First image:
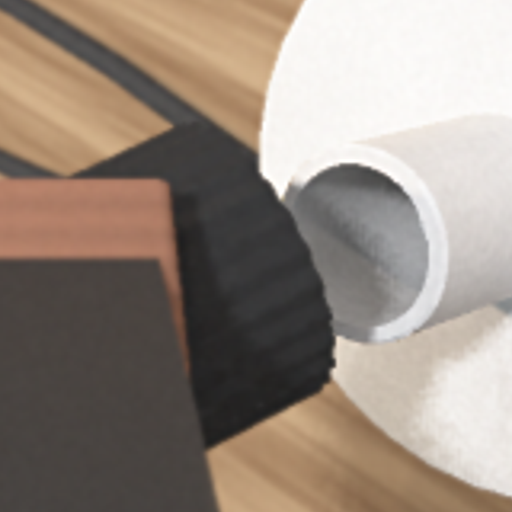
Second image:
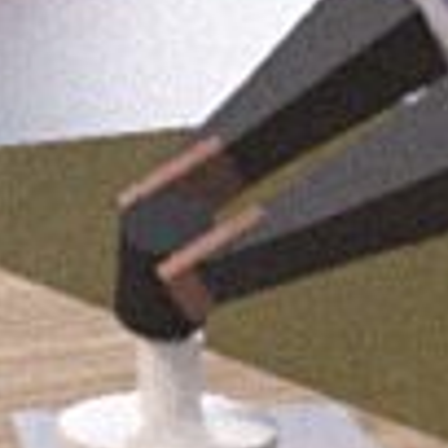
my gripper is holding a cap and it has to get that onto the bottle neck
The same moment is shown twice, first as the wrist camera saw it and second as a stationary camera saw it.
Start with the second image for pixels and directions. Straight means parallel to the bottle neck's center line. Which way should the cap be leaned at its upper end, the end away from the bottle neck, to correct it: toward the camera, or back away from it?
Back away from it

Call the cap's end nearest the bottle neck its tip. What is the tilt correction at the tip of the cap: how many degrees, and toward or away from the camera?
28.9° toward the camera

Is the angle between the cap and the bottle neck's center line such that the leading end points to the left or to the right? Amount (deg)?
left, 2.3 deg

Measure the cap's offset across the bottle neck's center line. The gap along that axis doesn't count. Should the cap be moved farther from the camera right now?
Yes

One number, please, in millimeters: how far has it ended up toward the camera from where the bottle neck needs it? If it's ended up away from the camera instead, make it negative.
+4.2 mm
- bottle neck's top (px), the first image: (356,245)
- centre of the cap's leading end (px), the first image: (246,258)
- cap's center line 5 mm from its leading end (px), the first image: (191,285)
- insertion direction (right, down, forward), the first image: [0.74, -0.17, 0.65]
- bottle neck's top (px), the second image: (171,334)
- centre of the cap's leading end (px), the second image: (161,309)
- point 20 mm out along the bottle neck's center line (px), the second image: (173,256)
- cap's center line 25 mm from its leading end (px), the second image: (167,233)
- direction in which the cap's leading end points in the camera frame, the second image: [0.01, 0.70, 0.71]
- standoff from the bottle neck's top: 7.4 mm
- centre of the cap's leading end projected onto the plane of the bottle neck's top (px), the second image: (160,338)
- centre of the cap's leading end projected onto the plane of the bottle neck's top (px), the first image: (304,241)

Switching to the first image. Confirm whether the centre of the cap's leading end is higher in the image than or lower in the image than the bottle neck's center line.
higher

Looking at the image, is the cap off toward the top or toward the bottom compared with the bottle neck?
It's off toward the top of the image.
